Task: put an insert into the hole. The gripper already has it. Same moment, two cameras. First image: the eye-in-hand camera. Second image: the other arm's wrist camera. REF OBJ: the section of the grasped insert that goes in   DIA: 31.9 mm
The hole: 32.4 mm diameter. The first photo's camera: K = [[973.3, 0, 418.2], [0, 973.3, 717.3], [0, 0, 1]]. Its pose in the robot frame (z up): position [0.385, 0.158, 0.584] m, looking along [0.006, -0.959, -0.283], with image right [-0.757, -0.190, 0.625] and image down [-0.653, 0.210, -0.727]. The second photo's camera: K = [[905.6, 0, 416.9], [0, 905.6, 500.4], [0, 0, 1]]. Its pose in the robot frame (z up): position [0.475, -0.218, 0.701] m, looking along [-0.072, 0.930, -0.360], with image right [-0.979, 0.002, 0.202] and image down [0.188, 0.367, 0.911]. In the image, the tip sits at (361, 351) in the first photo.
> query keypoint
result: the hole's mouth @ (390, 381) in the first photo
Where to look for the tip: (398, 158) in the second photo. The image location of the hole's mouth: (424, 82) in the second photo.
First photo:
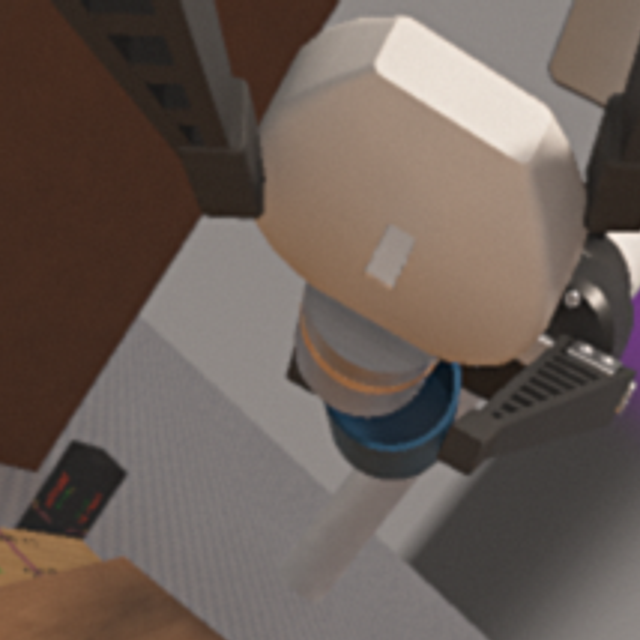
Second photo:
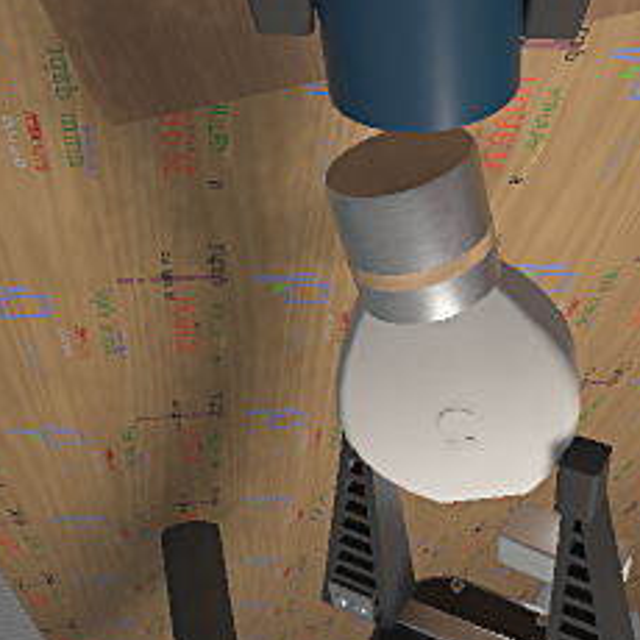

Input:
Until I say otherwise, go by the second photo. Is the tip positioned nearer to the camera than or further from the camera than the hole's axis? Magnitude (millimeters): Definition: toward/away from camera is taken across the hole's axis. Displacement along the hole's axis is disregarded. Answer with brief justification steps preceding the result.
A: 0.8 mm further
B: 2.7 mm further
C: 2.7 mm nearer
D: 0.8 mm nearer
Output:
The second photo: tip at (398, 158), hole at (424, 82)
The first photo: tip at (361, 351), hole at (390, 381)
Let g be the gap along the axis, d the offset away from the second photo's camera, and s the offset to the right in the second photo
s ≈ -6.0 mm
In the second photo it looks 13.3 mm out along the axis: 0.9 g - 0.44 d - 0.01 s = 13.3
In the first photo it looks 6.8 mm out along the axis: 0.35 g - 0.77 d - 0.54 s = 6.8
Solving: g = 16.0 mm, d = 2.7 mm
=> B
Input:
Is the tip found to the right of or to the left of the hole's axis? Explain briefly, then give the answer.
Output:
Tip at (398, 158), hole at (424, 82)
Gap along the axis ≈ 16.1 mm
Pushed straight in, it lands at (391, 78)
Its miss has a component of 32.8 px to the left
Scale that way ≈ 5.43 px/mm
Offset = 32.8 / 5.43 = 6.0 mm
=> Left
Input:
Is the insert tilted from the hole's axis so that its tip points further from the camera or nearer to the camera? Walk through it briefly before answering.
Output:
Tip at (398, 158)
50 mm back along its center line: (450, 359)
If it were straight, that would be at (414, 349)
The difference has a component of 16.4 px nearer to the camera
At about 2.82 px/mm, that's 16.4 / 2.82 = 5.8 mm
Its tail end leans asin(5.8 / 50) = 7° that way, so its tip points further from the camera
=> Further
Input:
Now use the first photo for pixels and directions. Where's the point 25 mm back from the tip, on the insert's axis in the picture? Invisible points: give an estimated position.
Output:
(380, 303)
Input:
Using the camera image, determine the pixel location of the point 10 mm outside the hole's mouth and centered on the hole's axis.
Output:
(389, 365)
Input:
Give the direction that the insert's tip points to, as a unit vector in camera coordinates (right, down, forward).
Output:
[-0.22, 0.03, 0.98]
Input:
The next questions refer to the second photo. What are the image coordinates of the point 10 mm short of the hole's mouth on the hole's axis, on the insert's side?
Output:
(427, 133)
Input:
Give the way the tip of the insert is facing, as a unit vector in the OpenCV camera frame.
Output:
[-0.23, -0.69, -0.68]
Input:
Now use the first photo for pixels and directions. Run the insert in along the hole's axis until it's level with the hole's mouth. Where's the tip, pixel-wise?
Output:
(364, 376)
